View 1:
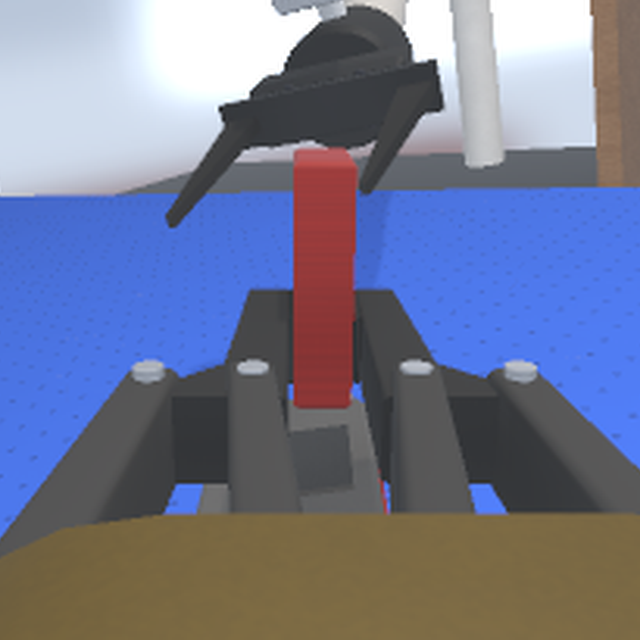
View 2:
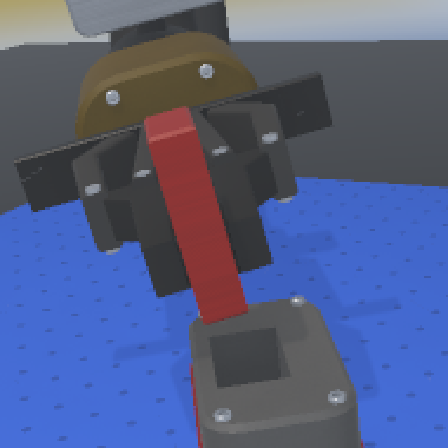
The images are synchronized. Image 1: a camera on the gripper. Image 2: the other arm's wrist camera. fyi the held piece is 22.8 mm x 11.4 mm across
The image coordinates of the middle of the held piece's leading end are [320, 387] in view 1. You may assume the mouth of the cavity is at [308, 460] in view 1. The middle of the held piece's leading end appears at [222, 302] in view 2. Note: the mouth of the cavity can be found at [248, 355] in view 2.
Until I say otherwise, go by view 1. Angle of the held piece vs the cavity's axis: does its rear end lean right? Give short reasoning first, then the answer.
Leading end at [320, 387]
30 mm back along its center line: [322, 248]
If it were straight, that would be at [299, 250]
The difference has a component of 23.1 px right
At about 5.02 px/mm, that's 23.1 / 5.02 = 4.6 mm
Its rear end leans asin(4.6 / 30) = 9° that way, so its leading end points left
So: Yes
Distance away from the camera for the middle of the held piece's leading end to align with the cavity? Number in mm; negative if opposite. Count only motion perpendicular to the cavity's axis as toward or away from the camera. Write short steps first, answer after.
View 1: leading end at [320, 387], cavity at [308, 460]
View 2: leading end at [222, 302], cavity at [248, 355]
Let g be the gap along the axis, d the offset away from view 1's camera, and s the offset to the right in view 1
s ≈ 5.0 mm
In view 1 it looks 14.3 mm out along the axis: 0.89 g + 0.46 d - 0.01 s = 14.3
In view 2 it looks 14.1 mm out along the axis: 0.9 g - 0.44 d - 0.05 s = 14.1
Solving: g = 16.0 mm, d = 0.2 mm
So: -0.2
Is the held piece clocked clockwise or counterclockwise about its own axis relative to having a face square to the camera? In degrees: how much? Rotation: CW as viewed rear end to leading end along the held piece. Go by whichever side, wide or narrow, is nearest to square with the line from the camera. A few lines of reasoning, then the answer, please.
Across its leading end, its midline runs from [297, 387] to [343, 387]
Square to the camera, that would run from [297, 387] to [343, 388]
So it's rolled about 2° counterclockwise
So: Counterclockwise, 2 degrees
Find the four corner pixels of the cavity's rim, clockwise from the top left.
[269, 434], [347, 424], [354, 490], [262, 501]
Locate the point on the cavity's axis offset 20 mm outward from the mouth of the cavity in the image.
[294, 374]
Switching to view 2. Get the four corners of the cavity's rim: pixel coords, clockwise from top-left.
[208, 337], [275, 327], [291, 376], [217, 388]
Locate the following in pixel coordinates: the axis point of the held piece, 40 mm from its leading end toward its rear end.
[177, 154]
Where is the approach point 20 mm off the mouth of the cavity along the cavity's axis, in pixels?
[239, 284]
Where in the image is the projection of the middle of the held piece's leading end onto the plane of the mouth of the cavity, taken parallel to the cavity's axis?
[229, 359]
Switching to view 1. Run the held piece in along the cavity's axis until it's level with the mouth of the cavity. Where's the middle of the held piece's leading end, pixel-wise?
[331, 456]
